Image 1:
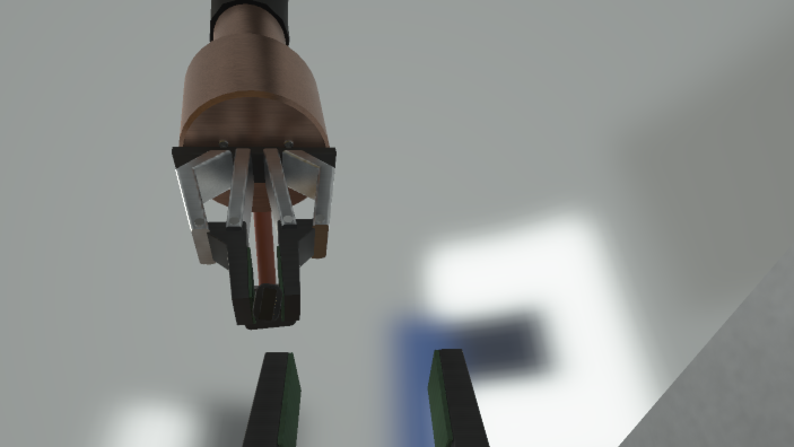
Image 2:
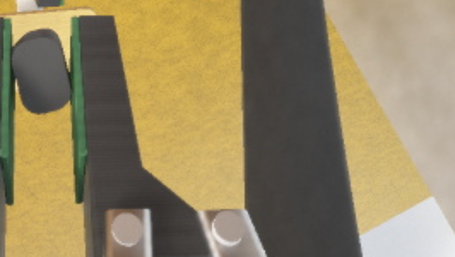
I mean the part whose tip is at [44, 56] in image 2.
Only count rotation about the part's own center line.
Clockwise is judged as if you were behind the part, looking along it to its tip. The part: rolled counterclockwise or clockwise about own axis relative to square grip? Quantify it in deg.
Counterclockwise, 13°

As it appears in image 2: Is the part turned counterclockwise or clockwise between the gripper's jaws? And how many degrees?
Counterclockwise, 13°

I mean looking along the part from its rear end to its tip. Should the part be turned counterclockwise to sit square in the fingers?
No

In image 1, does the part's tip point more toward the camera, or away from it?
Toward

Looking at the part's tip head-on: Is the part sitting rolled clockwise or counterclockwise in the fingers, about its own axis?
Clockwise
